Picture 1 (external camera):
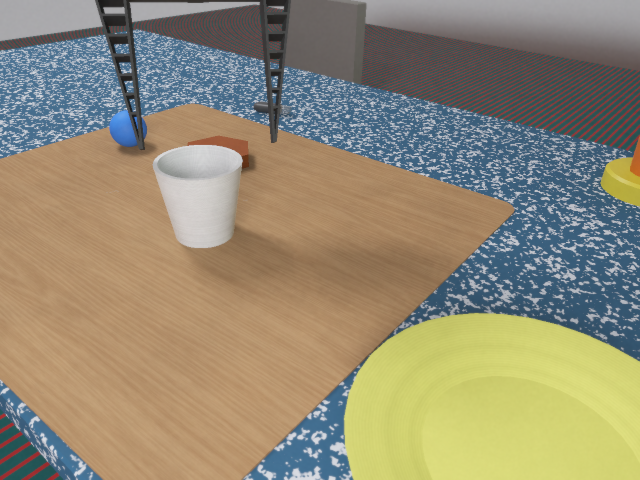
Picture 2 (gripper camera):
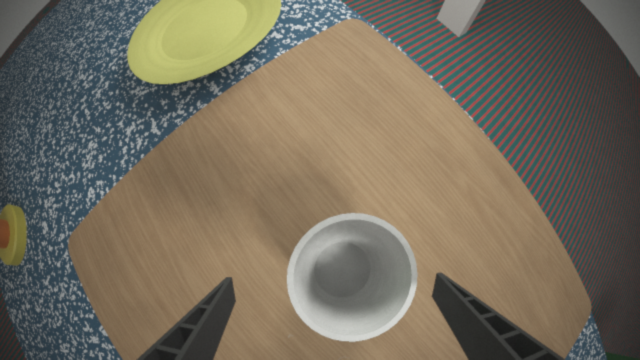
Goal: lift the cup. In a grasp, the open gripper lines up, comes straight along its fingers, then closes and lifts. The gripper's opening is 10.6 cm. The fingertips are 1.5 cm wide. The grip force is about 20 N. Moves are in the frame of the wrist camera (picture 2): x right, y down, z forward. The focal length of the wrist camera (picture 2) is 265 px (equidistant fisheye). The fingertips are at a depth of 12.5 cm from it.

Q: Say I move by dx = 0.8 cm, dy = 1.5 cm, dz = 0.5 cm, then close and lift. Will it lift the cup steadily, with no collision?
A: No.
